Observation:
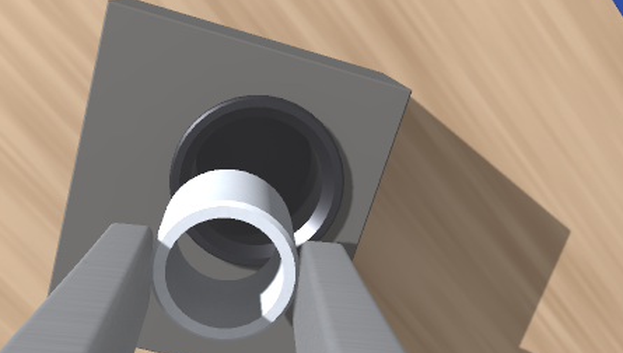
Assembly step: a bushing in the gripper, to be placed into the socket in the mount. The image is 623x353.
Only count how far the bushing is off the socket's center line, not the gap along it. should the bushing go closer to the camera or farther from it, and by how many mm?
closer to the camera, 4 mm

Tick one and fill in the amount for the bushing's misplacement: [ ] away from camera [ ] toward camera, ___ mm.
Away from camera, 4 mm

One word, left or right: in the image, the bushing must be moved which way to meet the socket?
right
